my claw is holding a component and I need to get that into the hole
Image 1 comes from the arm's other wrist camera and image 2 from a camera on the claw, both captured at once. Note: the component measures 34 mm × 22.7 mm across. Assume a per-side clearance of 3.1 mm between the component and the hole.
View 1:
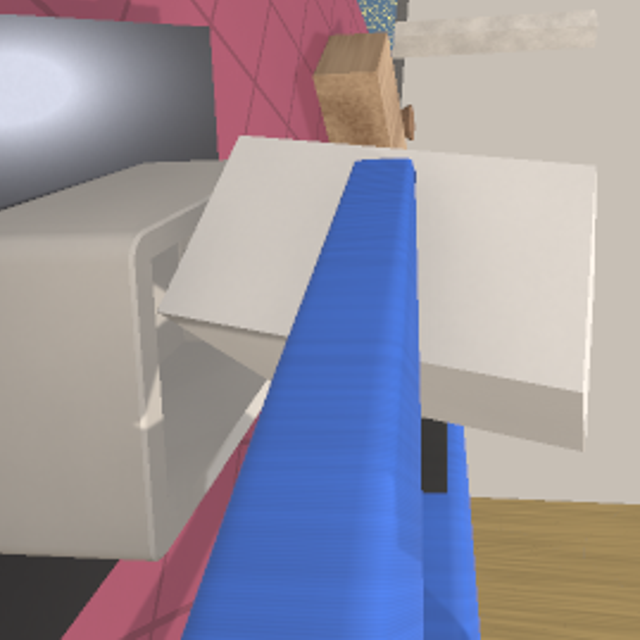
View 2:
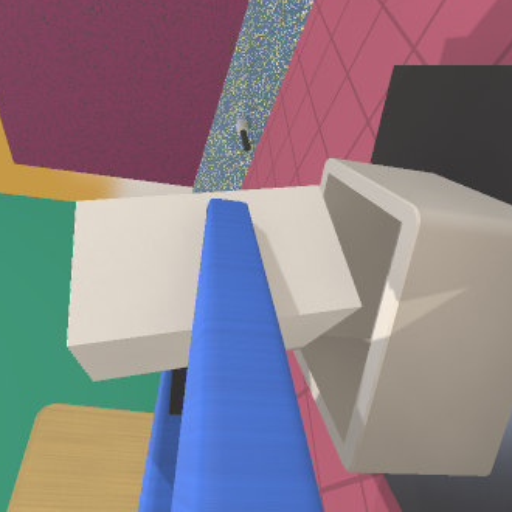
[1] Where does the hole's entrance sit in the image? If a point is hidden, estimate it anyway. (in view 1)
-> (239, 310)

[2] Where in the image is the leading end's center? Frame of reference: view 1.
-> (259, 269)

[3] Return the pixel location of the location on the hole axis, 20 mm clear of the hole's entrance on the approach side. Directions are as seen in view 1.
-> (378, 309)

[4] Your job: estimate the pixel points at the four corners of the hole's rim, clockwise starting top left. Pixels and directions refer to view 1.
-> (151, 258), (283, 177), (293, 341), (169, 519)

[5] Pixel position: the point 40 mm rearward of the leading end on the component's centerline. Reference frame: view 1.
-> (548, 314)

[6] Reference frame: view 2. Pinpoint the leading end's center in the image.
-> (308, 273)

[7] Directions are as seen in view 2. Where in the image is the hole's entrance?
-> (335, 289)

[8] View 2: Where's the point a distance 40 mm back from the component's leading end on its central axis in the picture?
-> (112, 296)

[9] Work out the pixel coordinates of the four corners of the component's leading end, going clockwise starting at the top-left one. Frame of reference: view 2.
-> (319, 185), (362, 306), (299, 349), (275, 253)

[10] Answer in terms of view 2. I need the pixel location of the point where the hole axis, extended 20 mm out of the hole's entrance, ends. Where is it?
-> (236, 280)

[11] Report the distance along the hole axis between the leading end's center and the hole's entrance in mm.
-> 3 mm

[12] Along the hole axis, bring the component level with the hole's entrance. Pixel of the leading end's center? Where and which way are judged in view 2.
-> (323, 275)

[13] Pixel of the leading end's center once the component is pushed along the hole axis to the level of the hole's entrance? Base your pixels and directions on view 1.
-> (236, 269)

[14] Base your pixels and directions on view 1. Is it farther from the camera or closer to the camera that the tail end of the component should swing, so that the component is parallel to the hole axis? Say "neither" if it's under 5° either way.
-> farther

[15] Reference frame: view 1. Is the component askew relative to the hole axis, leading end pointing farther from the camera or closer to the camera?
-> farther

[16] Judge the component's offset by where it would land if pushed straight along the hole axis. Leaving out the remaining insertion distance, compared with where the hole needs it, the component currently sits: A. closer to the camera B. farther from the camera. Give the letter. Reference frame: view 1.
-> A

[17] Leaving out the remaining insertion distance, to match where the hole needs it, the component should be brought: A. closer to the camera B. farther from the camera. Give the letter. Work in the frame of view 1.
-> B

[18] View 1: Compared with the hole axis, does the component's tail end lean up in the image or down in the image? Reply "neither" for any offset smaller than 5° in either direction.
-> down

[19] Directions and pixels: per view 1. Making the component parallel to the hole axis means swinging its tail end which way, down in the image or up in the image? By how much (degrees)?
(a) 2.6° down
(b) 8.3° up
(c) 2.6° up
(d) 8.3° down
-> b

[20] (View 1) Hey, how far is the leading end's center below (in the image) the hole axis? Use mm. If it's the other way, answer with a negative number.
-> -5

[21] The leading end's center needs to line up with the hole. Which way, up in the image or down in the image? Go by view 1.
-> down

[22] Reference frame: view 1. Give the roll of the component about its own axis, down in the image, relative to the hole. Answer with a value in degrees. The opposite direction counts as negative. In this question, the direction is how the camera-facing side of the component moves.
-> -41.2

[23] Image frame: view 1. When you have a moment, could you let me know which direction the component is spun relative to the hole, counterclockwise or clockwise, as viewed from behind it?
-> Clockwise
